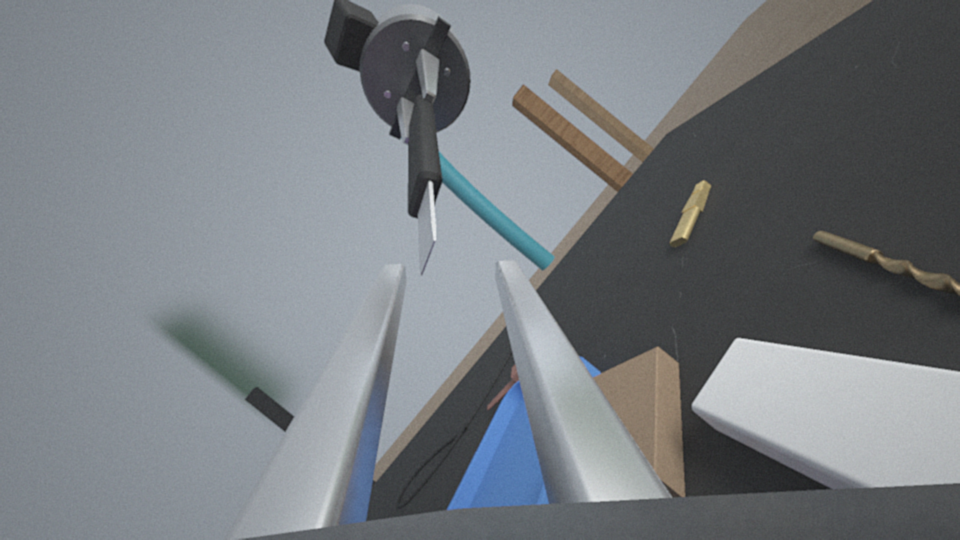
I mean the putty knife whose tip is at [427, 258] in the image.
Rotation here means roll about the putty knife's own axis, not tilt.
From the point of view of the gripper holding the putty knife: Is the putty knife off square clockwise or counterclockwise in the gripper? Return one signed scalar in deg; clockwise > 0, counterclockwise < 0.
10
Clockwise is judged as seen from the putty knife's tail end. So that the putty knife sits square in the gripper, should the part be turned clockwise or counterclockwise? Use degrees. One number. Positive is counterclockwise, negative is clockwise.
10
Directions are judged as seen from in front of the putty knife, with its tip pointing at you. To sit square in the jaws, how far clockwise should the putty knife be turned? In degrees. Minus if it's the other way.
10
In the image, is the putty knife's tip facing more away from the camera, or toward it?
toward
